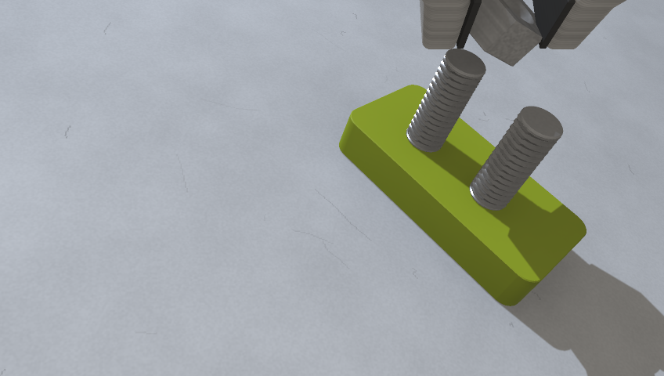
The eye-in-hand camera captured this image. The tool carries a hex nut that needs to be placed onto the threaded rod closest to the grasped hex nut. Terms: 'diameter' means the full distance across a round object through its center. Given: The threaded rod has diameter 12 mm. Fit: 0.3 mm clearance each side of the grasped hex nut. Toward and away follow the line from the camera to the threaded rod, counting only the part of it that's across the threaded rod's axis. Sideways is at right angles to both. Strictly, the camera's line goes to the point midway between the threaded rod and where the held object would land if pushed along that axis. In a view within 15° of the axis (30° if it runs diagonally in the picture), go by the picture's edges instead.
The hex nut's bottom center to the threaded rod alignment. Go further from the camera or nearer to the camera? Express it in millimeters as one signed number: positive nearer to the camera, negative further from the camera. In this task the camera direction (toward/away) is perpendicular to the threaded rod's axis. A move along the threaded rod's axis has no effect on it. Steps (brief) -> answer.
Bottom at (485, 34), threaded rod at (466, 61)
Gap along the axis ≈ 6.9 mm
Pushed straight on, it lands at (473, 56)
Its miss has a component of 7.7 px further from the camera
Scale that way ≈ 1.91 px/mm
Offset = 7.7 / 1.91 = 4.0 mm
Final answer: 4.0
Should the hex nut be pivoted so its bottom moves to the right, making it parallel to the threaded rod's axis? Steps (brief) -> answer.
Bottom at (485, 34)
10 mm back along its center line: (515, 5)
If it were straight, that would be at (504, 0)
The difference has a component of 12.0 px to the right
At about 4.08 px/mm, that's 12.0 / 4.08 = 2.9 mm
Its upper end leans asin(2.9 / 10) = 17° that way, so its bottom points to the left
Final answer: yes
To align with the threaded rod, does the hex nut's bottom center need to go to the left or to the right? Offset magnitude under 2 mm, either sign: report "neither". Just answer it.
neither
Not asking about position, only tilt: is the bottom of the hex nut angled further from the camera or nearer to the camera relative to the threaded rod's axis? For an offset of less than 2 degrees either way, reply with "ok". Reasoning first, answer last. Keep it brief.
If it were straight, the hex nut would be seen about 64° from end-on
It's seen about 74° from end-on
Its upper end leans 74 - 64 = 10° further from the camera, so its bottom points nearer to the camera
Final answer: nearer
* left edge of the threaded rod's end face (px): (446, 51)
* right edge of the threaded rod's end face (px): (485, 71)
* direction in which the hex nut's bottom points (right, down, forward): [-0.57, 0.56, 0.60]
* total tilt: 20 degrees
